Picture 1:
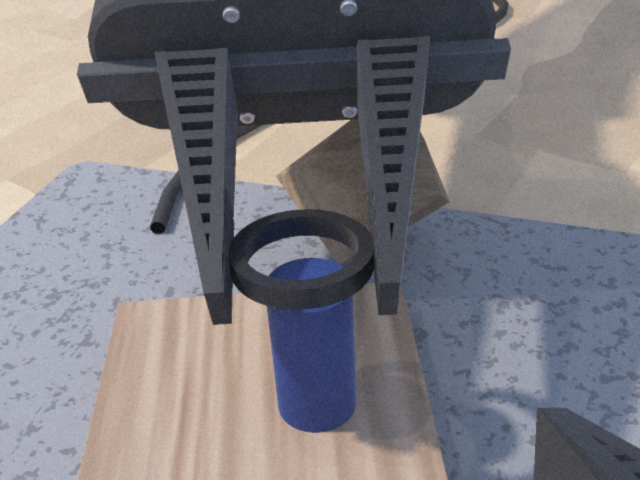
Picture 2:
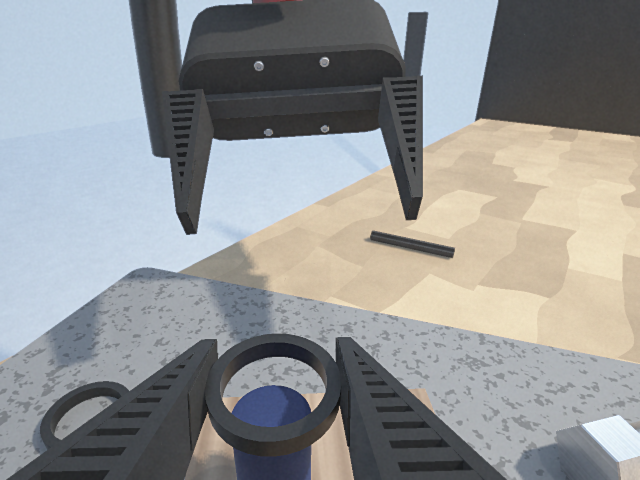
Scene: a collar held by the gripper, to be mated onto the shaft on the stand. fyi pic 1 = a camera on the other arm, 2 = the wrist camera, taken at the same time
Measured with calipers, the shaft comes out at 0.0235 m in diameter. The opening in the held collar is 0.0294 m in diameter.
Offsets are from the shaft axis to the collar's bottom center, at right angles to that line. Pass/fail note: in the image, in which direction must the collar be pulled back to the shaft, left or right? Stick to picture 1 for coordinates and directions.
Right

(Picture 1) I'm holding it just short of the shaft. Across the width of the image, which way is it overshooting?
To the left.

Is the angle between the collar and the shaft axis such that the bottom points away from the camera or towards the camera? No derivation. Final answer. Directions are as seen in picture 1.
towards

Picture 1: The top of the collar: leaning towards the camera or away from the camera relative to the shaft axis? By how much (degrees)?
2° away

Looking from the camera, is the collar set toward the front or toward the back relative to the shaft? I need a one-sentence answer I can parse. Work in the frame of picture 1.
It is set toward the front.
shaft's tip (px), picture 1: (308, 283)
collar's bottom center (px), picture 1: (302, 266)
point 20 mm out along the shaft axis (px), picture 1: (304, 221)
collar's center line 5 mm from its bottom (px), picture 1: (301, 250)
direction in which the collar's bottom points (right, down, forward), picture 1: [0.05, 0.84, 0.54]
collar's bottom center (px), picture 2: (274, 394)
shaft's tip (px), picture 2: (271, 416)
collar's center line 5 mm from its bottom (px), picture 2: (274, 382)
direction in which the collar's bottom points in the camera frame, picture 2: [-0.01, 0.86, 0.51]
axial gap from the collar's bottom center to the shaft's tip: 7 mm
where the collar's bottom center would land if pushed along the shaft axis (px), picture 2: (275, 412)
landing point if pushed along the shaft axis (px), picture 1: (304, 287)
